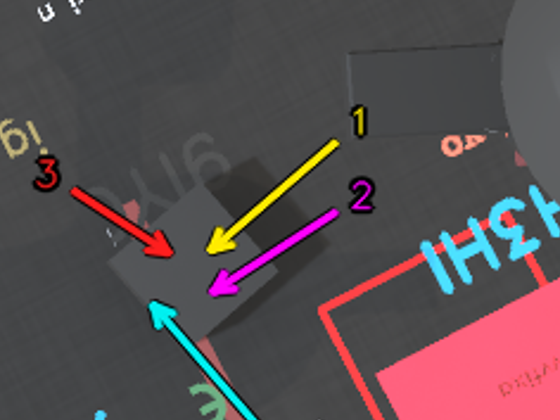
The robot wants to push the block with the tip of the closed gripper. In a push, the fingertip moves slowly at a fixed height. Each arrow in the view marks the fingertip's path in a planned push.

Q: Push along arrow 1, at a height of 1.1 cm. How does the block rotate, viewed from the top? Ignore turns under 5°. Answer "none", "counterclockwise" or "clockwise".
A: none
